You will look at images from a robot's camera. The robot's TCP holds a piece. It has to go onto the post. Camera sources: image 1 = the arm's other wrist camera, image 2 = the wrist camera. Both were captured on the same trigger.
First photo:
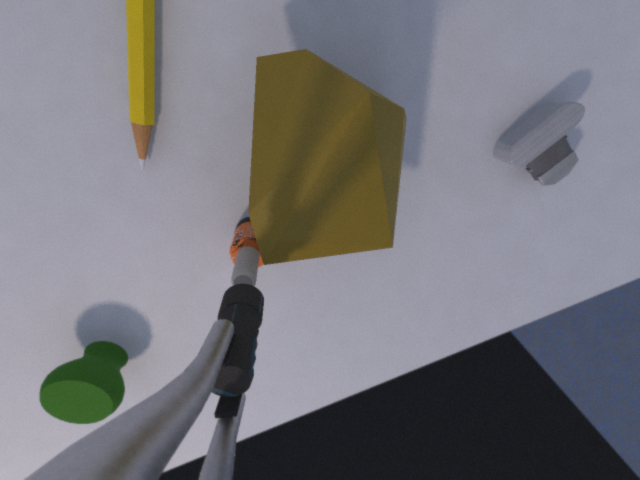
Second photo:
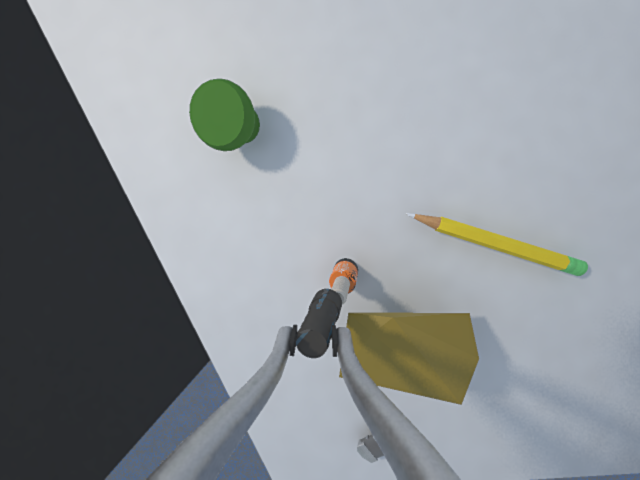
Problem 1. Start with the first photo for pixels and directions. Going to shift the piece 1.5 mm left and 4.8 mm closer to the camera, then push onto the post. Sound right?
Yes. It's already straight, so go ahead.
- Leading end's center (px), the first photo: [243, 299]
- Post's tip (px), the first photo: [243, 282]
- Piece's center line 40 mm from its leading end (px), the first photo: [228, 380]
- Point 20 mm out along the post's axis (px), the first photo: [237, 313]
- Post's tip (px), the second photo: [337, 298]
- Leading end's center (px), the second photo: [327, 301]
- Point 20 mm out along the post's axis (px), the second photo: [332, 315]
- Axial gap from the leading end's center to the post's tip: 5.4 mm
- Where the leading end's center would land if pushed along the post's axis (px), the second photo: [329, 297]
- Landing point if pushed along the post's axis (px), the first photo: [245, 292]
